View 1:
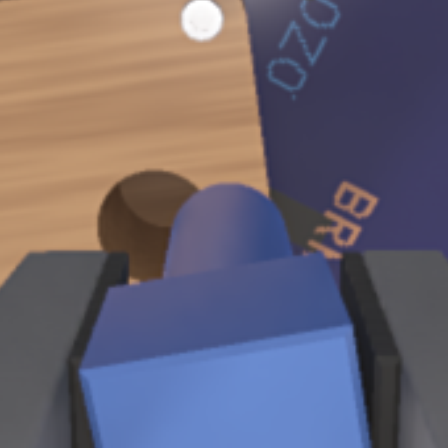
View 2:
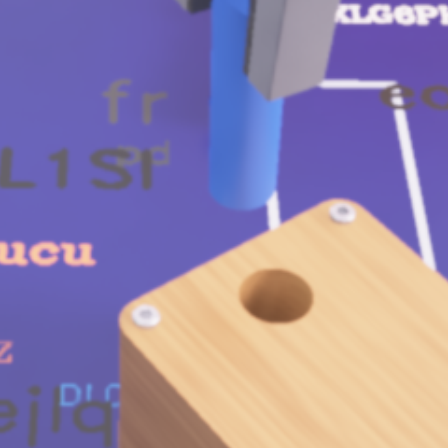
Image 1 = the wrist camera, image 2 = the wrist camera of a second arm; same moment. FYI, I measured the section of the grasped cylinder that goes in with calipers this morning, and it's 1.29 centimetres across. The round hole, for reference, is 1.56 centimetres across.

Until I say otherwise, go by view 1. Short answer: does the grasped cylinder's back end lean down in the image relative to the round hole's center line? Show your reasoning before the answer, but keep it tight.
Tip at [228, 238]
50 mm back along its center line: [234, 384]
If it were straight, that would be at [225, 416]
The difference has a component of 31.0 px up in the image
At about 13.02 px/mm, that's 31.0 / 13.02 = 2.4 mm
Its back end leans asin(2.4 / 50) = 3° that way, so its tip points down in the image
Final answer: no
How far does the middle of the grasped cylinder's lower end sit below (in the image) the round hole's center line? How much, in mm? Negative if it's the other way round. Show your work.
Tip at [228, 238], round hole at [155, 227]
Gap along the axis ≈ 23.1 mm
Pushed straight in, it lands at [229, 193]
Its miss has a component of 33.9 px up in the image
Scale that way ≈ 7.4 px/mm
Offset = 33.9 / 7.4 = 4.6 mm
Final answer: -4.6
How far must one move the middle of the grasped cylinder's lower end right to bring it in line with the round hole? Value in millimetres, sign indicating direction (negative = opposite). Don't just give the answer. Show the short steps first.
Tip at [228, 238], round hole at [155, 227]
Gap along the axis ≈ 23.1 mm
Pushed straight in, it lands at [229, 193]
Its miss has a component of 74.5 px right
Scale that way ≈ 7.59 px/mm
Offset = 74.5 / 7.59 = 9.8 mm
Final answer: -9.8
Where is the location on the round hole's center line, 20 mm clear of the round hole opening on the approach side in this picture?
[144, 270]
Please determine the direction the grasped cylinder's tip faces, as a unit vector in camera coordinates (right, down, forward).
[-0.02, -0.25, 0.97]
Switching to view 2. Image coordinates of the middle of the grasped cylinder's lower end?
[242, 189]
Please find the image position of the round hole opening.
[276, 295]
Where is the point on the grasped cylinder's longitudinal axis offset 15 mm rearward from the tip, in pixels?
[245, 128]
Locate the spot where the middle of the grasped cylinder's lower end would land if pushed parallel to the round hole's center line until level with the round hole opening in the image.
[232, 272]
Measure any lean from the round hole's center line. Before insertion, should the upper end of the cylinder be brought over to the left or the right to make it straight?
right
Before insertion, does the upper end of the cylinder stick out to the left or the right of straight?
left
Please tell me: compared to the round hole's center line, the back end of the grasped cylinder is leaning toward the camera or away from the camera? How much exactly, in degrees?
1° toward
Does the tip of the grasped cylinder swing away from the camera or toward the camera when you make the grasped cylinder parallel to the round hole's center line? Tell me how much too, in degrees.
1° toward
